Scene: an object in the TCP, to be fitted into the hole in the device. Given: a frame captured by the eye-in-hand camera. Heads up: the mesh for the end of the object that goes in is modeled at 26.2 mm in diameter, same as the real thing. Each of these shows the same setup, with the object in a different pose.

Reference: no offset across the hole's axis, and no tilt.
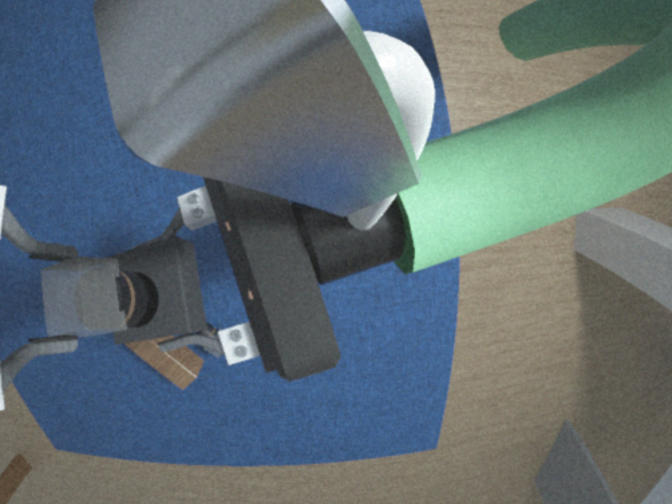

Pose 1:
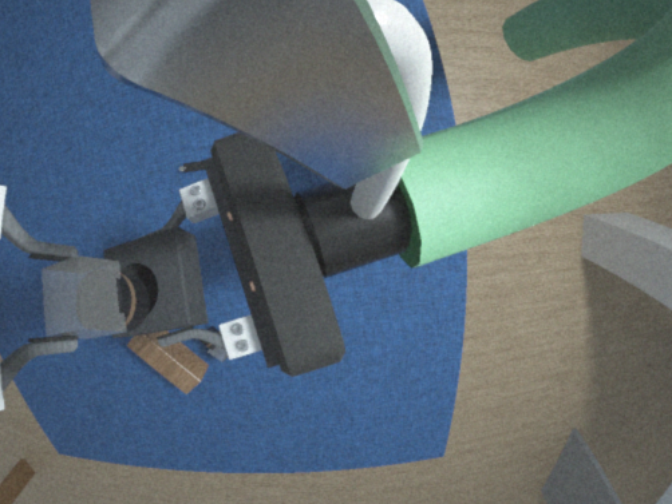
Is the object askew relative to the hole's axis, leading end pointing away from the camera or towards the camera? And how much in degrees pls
towards, 0.7°

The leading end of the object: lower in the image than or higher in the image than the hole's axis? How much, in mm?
lower, 5.9 mm

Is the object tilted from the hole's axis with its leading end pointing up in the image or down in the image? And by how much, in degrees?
down, 1.2°
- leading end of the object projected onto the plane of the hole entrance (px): (133, 303)

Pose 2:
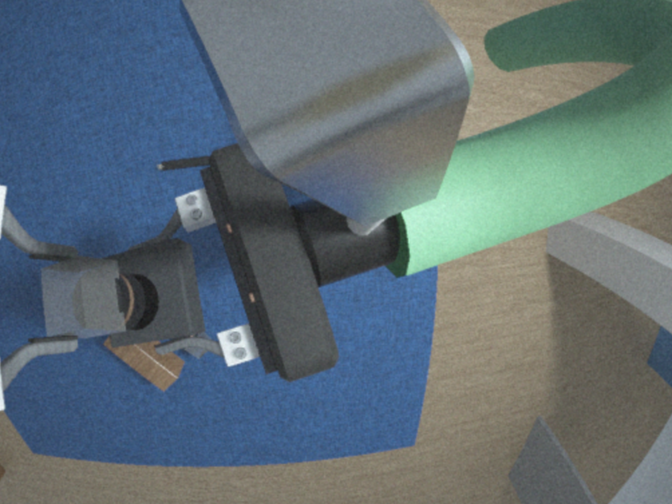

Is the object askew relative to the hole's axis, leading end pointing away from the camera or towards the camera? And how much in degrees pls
towards, 2.5°

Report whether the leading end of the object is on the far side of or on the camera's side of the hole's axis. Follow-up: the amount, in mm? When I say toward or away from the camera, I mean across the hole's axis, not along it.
far side, 3.1 mm

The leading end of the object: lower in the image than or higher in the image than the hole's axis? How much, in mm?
lower, 0.3 mm

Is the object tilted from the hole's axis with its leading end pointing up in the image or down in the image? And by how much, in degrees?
down, 2.2°
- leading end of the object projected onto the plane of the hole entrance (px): (128, 302)

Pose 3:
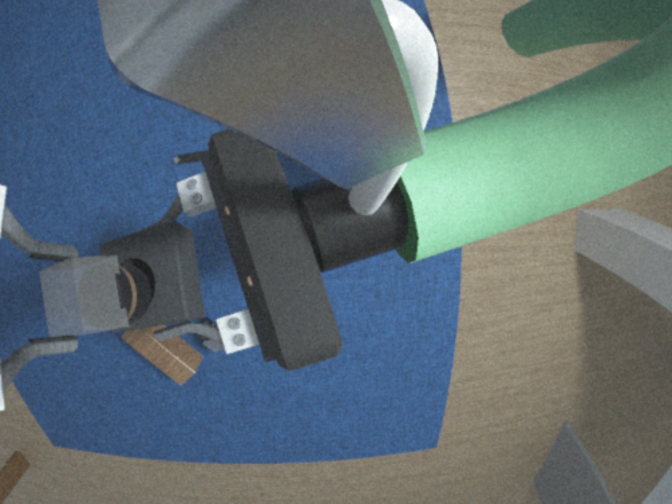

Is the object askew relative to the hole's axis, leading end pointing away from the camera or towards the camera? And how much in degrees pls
towards, 3.8°

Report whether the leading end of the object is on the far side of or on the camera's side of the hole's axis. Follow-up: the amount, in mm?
camera's side, 2.0 mm

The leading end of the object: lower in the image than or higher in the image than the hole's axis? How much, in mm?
lower, 3.7 mm

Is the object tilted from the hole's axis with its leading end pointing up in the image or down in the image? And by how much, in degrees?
up, 4.7°
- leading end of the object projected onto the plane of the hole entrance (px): (134, 294)

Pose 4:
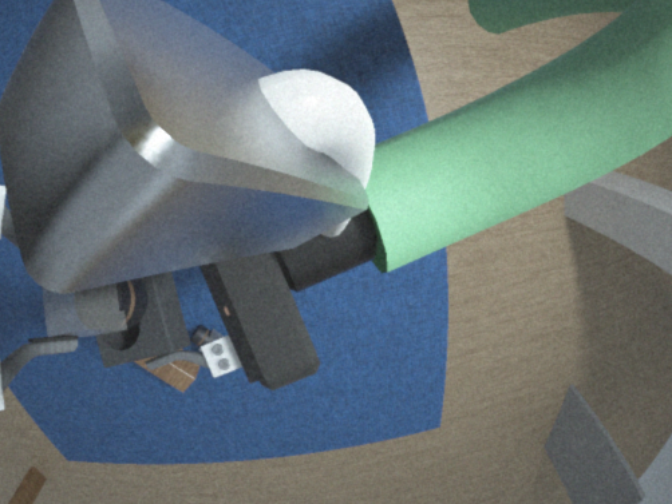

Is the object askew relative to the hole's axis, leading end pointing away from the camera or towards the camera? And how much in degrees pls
towards, 0.1°

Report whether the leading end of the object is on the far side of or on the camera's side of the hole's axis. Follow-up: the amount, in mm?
camera's side, 12.3 mm

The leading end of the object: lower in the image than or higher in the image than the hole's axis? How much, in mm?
higher, 11.3 mm

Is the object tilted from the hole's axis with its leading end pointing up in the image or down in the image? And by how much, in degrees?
down, 3.1°
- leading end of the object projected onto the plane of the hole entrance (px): (135, 298)

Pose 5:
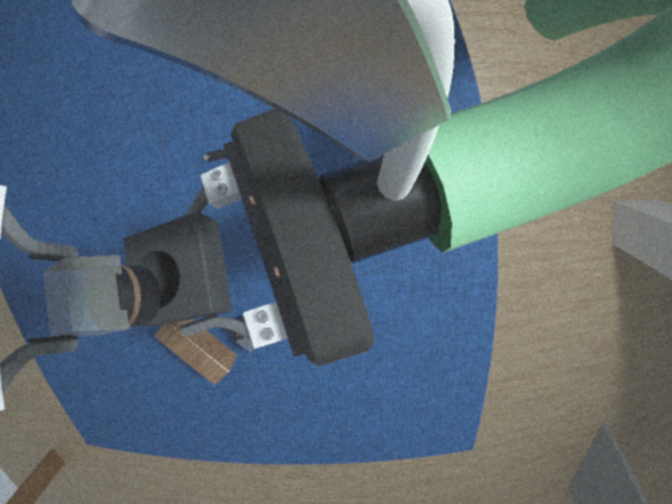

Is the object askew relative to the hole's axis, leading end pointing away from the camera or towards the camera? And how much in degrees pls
towards, 11.4°

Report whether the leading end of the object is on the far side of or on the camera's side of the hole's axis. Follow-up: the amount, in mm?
far side, 0.6 mm

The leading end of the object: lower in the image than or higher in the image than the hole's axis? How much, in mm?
lower, 7.9 mm

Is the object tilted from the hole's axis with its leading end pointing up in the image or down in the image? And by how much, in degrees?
up, 3.9°
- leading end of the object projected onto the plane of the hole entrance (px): (153, 296)

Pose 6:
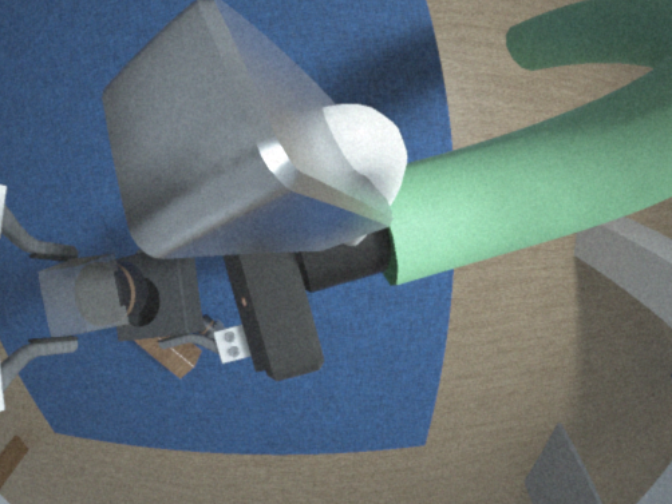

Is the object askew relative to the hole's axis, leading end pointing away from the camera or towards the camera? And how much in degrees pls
towards, 0.2°

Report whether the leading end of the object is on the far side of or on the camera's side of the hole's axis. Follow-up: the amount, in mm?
camera's side, 6.7 mm

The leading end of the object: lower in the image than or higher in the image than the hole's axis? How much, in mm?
higher, 5.7 mm

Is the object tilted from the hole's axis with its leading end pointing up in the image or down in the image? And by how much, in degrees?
up, 5.8°
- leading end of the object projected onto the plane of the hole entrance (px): (148, 290)

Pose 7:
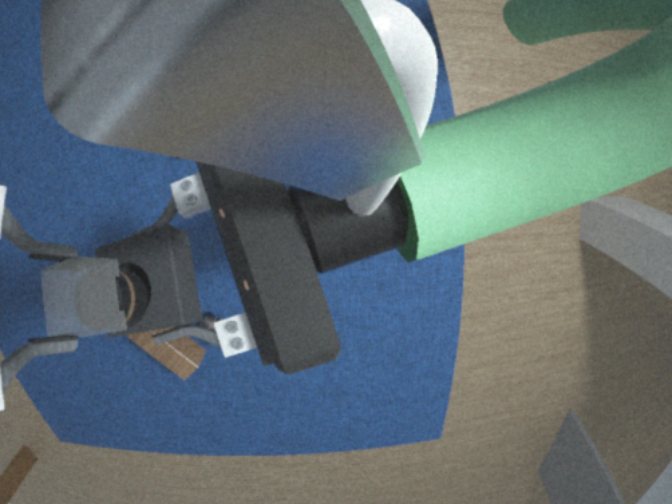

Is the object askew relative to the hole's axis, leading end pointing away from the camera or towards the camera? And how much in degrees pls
away, 0.7°

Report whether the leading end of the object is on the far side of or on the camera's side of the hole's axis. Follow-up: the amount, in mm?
camera's side, 0.4 mm

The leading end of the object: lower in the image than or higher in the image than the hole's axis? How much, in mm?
lower, 3.8 mm

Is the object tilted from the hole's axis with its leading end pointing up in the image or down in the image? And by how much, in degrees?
down, 2.2°
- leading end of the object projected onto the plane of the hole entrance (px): (128, 299)
